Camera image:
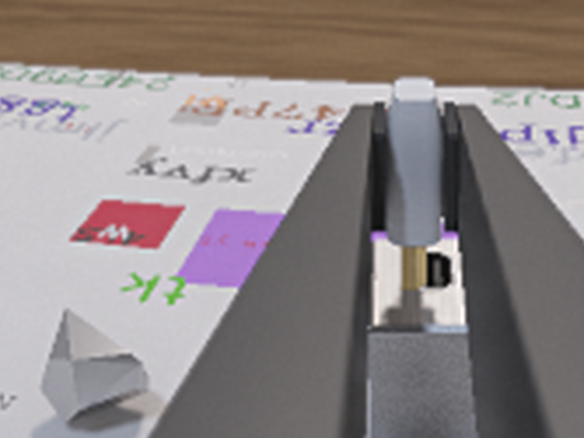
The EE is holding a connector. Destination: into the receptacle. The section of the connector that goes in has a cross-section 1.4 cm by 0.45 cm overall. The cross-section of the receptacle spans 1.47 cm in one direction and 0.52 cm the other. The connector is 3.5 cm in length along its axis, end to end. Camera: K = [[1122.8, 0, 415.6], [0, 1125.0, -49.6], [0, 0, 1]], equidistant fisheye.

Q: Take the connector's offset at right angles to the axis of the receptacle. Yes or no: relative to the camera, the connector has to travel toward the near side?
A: No
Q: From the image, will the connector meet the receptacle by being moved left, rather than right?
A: No
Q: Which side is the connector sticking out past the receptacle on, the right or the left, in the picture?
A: left
